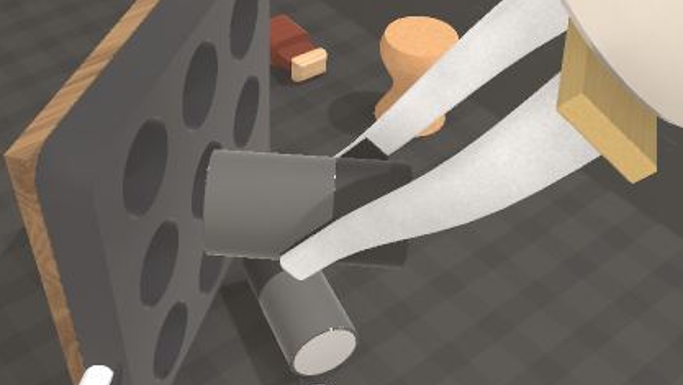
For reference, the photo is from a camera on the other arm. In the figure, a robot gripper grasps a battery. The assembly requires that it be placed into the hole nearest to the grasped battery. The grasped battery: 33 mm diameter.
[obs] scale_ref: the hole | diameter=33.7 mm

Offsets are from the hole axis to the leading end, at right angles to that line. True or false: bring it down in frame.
False
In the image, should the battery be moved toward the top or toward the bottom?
Top
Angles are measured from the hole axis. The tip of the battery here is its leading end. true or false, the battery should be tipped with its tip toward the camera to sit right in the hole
false
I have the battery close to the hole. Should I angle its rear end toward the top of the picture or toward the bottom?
Bottom
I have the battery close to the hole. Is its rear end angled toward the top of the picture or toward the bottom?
Top
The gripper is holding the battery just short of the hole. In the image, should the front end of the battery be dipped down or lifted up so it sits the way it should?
up
